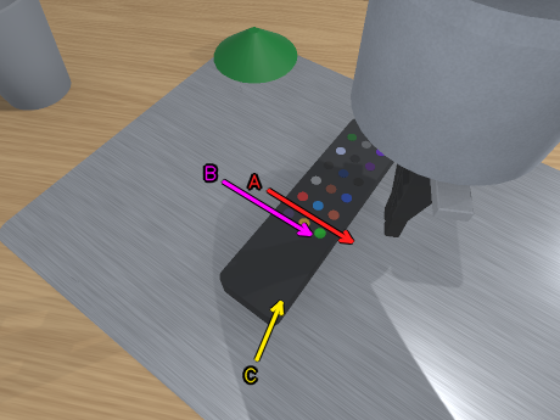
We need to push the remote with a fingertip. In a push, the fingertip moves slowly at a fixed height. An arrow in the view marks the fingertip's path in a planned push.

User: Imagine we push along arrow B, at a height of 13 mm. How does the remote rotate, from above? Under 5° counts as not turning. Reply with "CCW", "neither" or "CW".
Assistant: CCW
